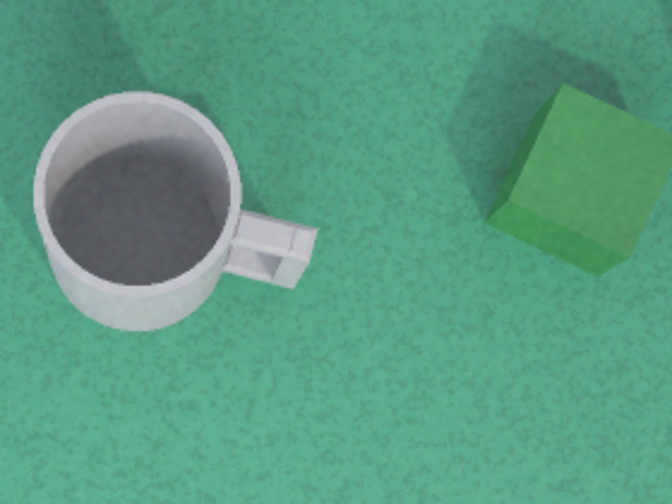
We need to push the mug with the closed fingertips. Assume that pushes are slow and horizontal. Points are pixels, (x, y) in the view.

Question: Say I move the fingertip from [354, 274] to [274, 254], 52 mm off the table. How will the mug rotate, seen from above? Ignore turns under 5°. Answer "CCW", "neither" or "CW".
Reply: neither
